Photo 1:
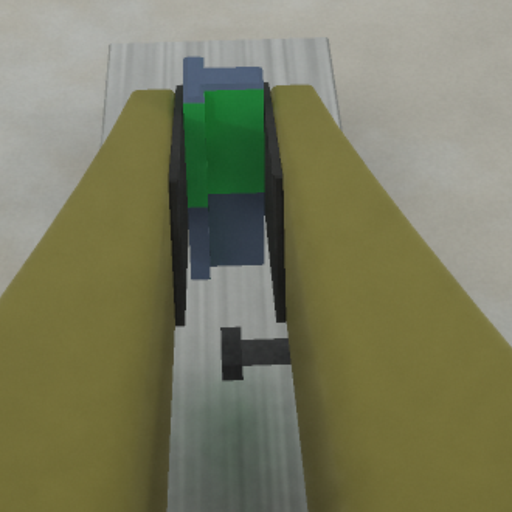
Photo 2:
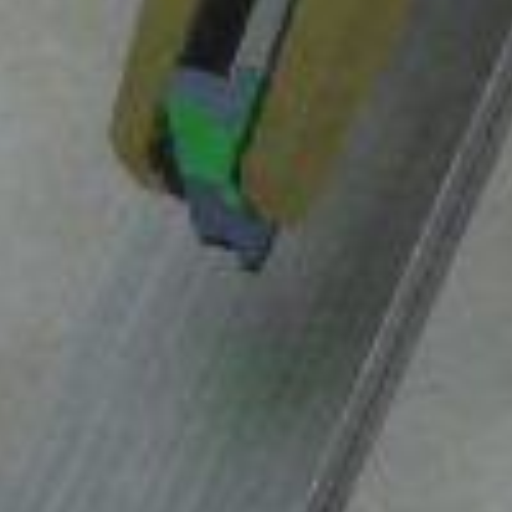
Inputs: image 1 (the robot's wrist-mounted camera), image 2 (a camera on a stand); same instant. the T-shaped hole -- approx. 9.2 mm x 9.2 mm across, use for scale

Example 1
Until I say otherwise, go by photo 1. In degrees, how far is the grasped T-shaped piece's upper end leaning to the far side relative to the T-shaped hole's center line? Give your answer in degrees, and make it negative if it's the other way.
0
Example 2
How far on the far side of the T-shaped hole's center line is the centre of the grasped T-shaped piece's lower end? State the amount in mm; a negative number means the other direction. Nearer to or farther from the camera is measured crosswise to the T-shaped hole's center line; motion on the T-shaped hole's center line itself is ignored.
5.8
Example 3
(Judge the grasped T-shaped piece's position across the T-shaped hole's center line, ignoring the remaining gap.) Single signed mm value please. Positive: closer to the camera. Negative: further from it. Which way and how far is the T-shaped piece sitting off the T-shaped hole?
-5.8
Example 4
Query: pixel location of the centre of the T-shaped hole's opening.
[258, 352]
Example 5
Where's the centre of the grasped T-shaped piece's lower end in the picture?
[227, 257]
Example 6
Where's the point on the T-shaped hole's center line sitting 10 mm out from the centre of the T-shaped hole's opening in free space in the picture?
[257, 293]
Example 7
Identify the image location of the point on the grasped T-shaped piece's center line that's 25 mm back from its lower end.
[223, 89]
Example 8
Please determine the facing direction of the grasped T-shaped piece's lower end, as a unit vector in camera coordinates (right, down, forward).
[-0.01, 0.79, 0.61]
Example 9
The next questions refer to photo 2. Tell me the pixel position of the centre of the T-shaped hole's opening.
[237, 236]
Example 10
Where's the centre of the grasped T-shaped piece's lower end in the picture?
[235, 228]
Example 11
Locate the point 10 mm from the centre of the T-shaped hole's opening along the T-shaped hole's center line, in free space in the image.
[227, 187]
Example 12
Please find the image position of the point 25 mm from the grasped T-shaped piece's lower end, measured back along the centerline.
[208, 96]
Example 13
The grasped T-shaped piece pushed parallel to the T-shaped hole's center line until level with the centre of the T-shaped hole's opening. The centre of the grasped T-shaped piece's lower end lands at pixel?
[245, 281]
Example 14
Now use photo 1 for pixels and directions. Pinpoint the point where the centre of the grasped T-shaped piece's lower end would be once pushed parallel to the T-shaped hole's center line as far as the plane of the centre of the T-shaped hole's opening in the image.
[229, 320]
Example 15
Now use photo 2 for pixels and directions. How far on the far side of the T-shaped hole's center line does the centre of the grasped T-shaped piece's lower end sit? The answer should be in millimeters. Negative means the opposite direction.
-6.8
